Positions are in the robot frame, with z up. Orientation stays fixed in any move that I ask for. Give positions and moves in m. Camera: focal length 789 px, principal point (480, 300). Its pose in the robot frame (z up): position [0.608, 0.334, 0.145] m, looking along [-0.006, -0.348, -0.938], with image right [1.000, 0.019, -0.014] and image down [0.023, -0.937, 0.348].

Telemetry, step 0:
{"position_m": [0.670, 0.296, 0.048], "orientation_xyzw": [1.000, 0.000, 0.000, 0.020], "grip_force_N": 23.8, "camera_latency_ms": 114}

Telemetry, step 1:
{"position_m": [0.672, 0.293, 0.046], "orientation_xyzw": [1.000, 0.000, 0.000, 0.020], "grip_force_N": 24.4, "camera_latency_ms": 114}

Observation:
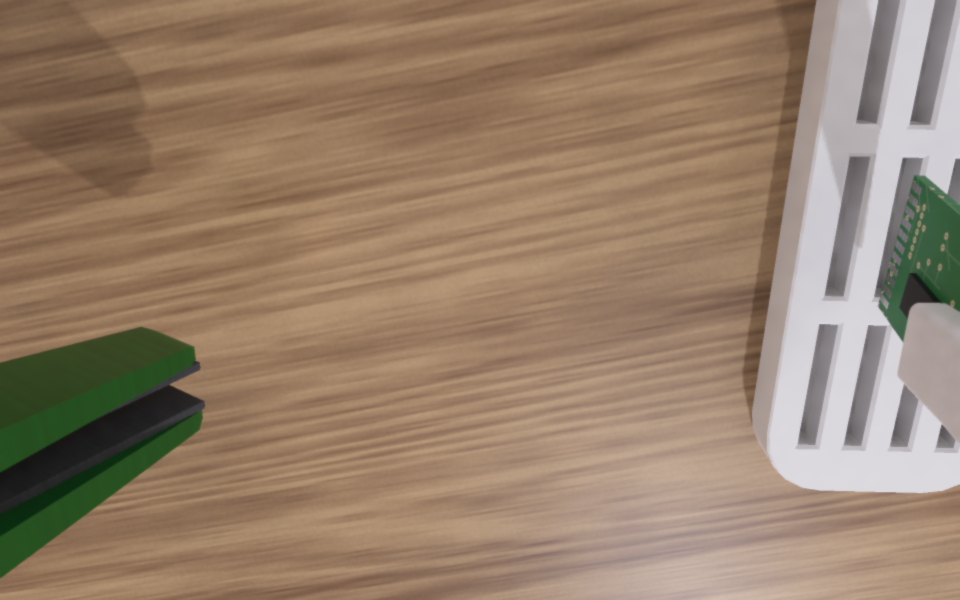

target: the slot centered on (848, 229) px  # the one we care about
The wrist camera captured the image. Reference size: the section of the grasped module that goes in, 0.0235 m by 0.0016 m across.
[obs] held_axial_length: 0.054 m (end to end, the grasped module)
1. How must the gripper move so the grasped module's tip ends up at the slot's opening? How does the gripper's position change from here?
[-0.005, 0.000, -0.009]

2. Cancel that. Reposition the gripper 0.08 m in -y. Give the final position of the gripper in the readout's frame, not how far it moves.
[0.672, 0.213, 0.046]

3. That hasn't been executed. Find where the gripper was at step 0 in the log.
[0.670, 0.296, 0.048]
